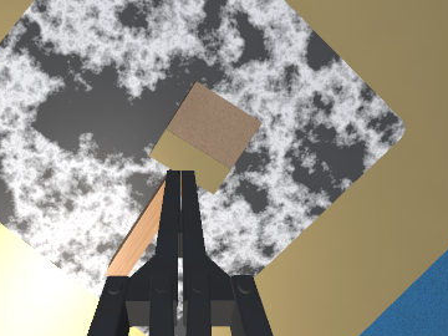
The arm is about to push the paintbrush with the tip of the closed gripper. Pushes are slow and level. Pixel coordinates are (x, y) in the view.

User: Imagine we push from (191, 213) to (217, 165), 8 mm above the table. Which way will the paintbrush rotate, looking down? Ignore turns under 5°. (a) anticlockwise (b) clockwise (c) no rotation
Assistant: a
